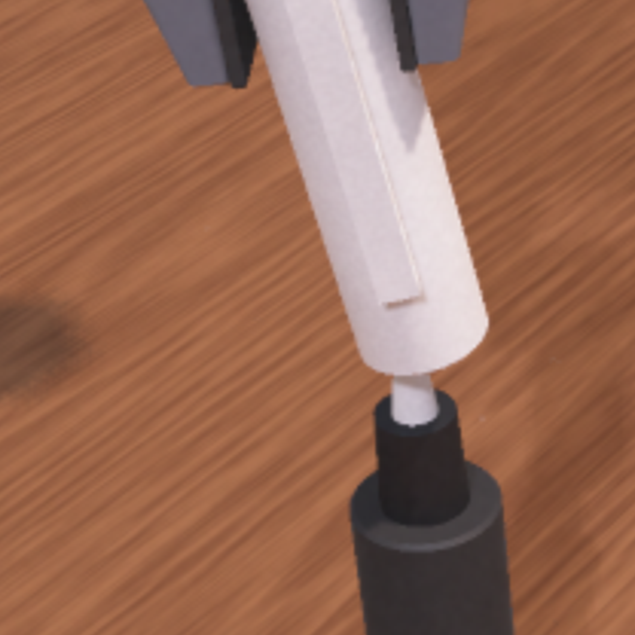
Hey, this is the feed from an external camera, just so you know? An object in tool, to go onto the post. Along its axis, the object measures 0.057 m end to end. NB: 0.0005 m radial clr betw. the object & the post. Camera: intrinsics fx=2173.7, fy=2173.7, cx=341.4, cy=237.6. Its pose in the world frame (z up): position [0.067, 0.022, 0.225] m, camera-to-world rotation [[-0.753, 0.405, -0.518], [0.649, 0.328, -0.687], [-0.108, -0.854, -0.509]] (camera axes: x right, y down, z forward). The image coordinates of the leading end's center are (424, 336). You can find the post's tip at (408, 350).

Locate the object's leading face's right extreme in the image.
(488, 320)
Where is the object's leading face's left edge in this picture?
(360, 351)
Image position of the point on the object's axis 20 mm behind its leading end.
(380, 191)
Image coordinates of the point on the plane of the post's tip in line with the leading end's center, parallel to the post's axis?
(426, 361)
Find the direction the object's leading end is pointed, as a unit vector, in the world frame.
[-0.13, 0.09, -0.99]
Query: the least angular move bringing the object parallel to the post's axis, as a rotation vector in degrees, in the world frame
[-5, -7, 0]
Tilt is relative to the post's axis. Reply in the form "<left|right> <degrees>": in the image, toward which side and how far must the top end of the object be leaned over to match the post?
right 9
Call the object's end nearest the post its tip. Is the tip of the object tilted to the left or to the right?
The tip is tilted to the right.
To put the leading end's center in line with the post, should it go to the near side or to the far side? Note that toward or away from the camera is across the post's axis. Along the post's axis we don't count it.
far side
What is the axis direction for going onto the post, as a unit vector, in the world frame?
[0.00, 0.00, -1.00]
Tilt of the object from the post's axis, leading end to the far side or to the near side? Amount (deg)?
far side, 1 degree
